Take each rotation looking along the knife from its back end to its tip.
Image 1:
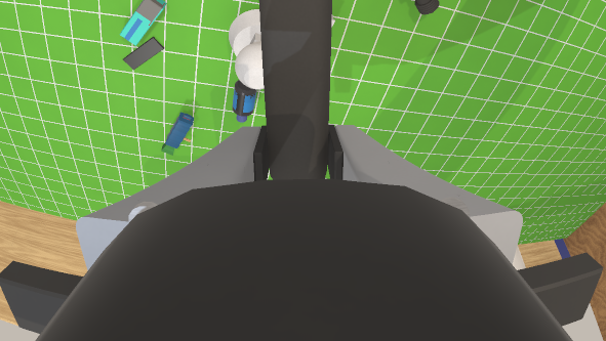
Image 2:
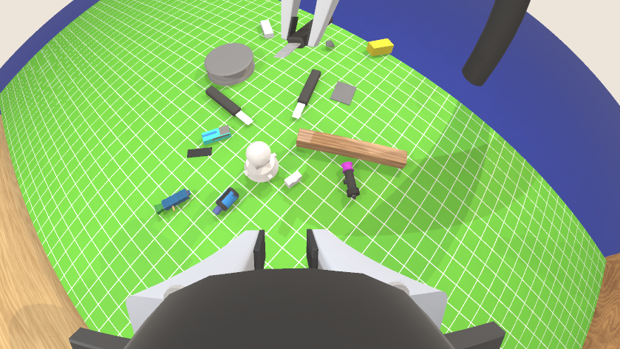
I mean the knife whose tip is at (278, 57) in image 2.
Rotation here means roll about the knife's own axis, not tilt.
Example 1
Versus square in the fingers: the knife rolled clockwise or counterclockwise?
clockwise
